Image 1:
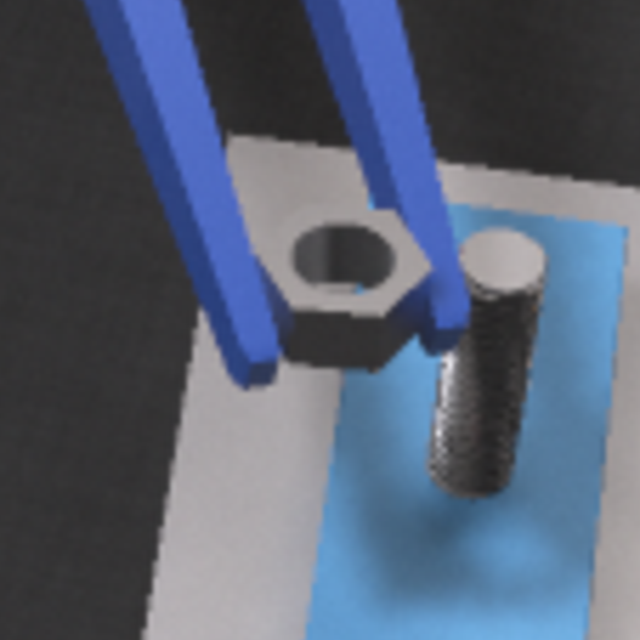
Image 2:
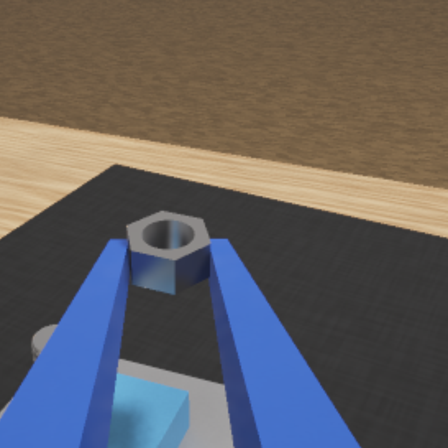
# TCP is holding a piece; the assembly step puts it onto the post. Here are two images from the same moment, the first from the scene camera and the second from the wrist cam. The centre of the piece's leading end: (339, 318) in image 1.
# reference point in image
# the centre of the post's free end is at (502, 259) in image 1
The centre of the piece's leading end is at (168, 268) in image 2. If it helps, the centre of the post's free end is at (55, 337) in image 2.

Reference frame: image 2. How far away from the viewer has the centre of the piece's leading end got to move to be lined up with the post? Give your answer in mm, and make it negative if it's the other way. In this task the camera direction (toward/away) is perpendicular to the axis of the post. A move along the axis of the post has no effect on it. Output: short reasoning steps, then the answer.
Image 2: bottom at (168, 268), post at (55, 337)
Image 1: bottom at (339, 318), post at (502, 259)
Let g be the gap along the axis, d the offset away from image 2's camera, and s the offset to the right in image 2
s ≈ 23.6 mm
In image 2 it looks 10.5 mm out along the axis: 0.81 g + 0.59 d - 0.06 s = 10.5
In image 1 it looks -8.6 mm out along the axis: 0.7 g - 0.62 d - 0.36 s = -8.6
Solving: g = 8.0 mm, d = 9.2 mm
Answer: -9.2

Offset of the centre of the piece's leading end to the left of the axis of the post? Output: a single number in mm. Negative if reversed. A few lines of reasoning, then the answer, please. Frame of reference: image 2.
Bottom at (168, 268), post at (55, 337)
Gap along the axis ≈ 8.0 mm
Pushed straight on, it lands at (169, 301)
Its miss has a component of 115.7 px to the right
Scale that way ≈ 4.9 px/mm
Offset = 115.7 / 4.9 = 23.6 mm
Answer: -23.6

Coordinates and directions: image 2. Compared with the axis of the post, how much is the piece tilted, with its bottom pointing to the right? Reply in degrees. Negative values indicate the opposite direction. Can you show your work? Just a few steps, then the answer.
Bottom at (168, 268)
10 mm back along its center line: (168, 227)
If it were straight, that would be at (167, 226)
The difference has a component of 0.6 px to the right
At about 4.92 px/mm, that's 0.6 / 4.92 = 0.1 mm
Its upper end leans asin(0.1 / 10) = 1° that way, so its bottom points to the left
Answer: -1

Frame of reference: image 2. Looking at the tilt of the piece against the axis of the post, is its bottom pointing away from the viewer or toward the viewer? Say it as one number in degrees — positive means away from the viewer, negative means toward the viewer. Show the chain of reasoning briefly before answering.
Bottom at (168, 268)
10 mm back along its center line: (168, 227)
If it were straight, that would be at (167, 226)
The difference has a component of 1.5 px toward the viewer
At about 2.44 px/mm, that's 1.5 / 2.44 = 0.6 mm
Its upper end leans asin(0.6 / 10) = 3° that way, so its bottom points away from the viewer
Answer: 3

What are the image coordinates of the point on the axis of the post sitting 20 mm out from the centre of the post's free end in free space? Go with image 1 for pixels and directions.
(523, 127)

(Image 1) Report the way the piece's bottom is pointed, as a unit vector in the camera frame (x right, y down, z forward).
[0.03, 0.72, 0.69]

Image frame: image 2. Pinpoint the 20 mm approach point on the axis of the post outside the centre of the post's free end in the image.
(46, 250)

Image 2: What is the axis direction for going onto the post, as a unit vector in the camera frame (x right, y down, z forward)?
[0.02, 0.92, 0.40]

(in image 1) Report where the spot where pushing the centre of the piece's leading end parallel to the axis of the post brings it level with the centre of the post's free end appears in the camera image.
(332, 369)

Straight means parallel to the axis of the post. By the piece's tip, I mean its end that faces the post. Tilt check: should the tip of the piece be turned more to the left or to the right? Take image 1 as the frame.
left

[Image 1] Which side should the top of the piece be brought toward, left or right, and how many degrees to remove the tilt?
Right, 2°
